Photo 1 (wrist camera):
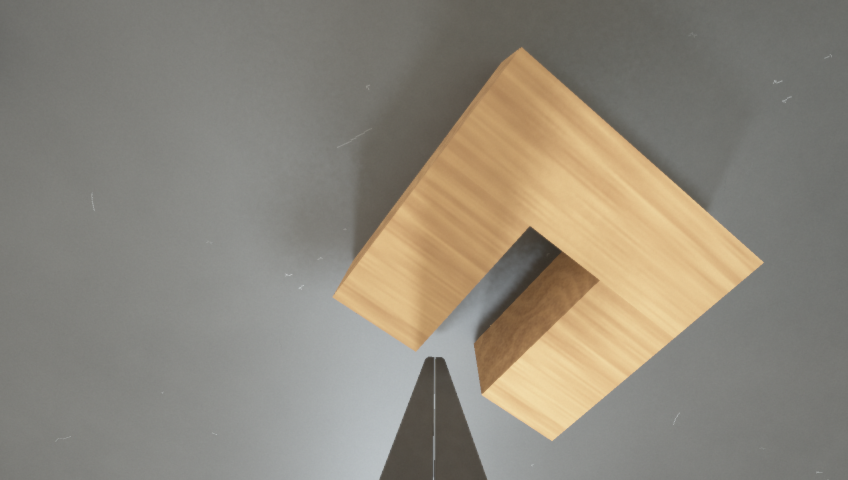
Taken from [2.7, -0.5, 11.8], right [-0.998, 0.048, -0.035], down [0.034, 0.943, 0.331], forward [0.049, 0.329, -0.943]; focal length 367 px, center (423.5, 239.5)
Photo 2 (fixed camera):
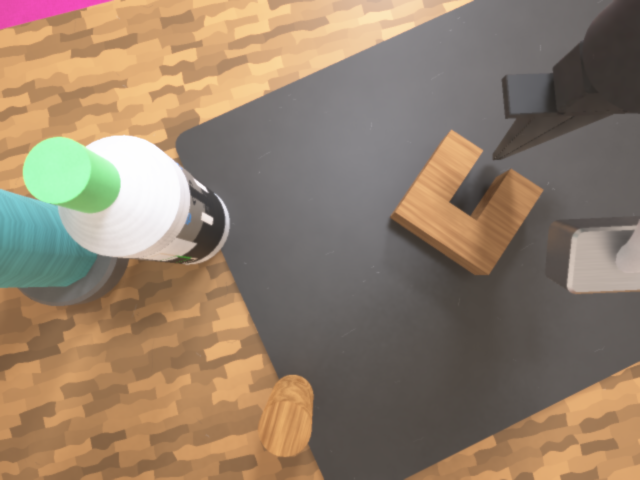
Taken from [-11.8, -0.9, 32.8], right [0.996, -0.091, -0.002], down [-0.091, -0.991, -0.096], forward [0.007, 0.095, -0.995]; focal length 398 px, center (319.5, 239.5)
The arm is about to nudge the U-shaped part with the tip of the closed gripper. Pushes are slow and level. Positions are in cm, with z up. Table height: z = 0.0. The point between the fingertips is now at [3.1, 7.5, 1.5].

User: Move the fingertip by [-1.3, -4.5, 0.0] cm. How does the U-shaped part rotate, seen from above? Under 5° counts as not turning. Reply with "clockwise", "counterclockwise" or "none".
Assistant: clockwise
